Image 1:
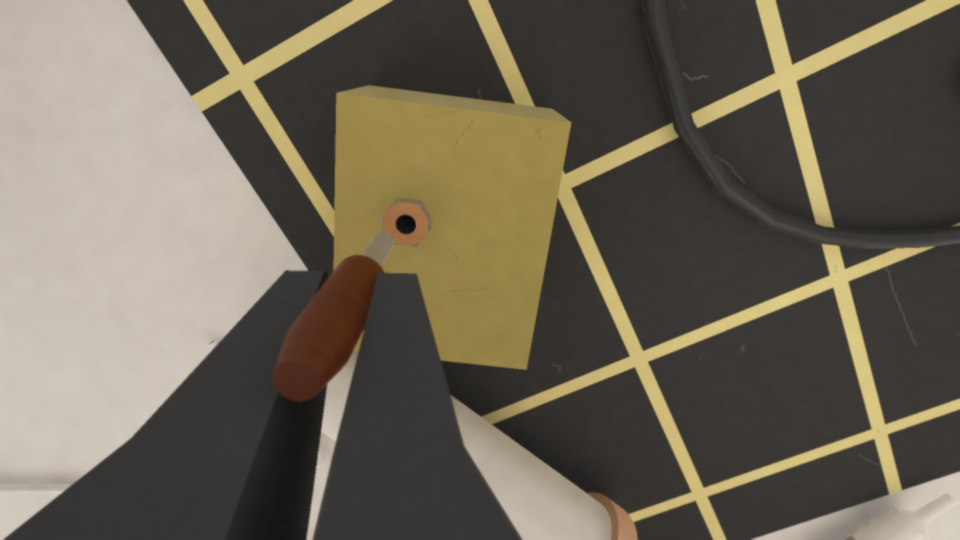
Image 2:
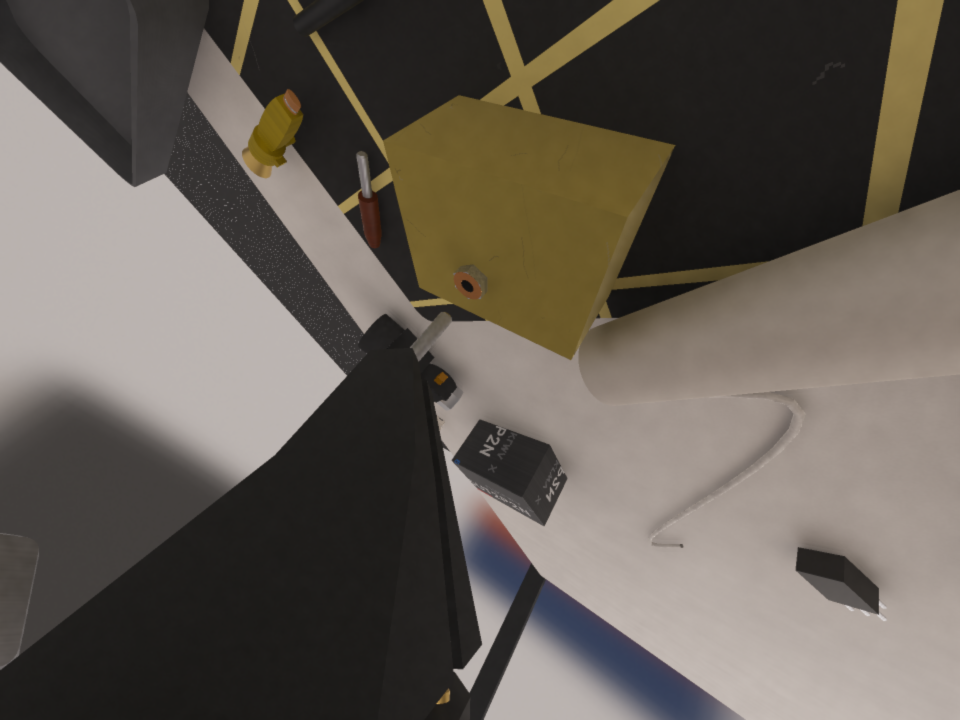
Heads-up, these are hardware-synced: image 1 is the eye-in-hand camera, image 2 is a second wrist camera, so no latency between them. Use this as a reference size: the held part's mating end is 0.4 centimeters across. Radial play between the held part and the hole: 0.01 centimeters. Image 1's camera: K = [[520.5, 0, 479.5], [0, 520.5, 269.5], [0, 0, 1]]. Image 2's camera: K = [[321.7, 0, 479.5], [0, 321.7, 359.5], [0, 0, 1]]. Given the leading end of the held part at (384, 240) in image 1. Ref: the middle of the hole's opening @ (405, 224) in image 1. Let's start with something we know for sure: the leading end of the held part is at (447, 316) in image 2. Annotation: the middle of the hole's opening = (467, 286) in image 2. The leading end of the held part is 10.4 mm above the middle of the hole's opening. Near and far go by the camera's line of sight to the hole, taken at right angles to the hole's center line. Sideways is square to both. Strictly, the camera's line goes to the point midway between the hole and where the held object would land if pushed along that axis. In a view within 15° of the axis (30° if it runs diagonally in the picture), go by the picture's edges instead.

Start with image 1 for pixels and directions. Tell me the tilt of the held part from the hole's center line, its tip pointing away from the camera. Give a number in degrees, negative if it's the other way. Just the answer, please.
-1
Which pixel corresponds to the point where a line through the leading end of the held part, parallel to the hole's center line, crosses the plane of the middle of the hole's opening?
(393, 223)
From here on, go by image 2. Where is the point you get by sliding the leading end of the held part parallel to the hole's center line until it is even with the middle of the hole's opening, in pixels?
(468, 292)
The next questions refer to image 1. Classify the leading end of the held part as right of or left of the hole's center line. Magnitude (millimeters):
Left, 2 mm
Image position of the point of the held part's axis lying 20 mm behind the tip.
(357, 283)
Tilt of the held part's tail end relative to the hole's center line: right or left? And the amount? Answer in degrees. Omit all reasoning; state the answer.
Left, 1°
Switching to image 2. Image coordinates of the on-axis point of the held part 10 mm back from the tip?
(425, 341)
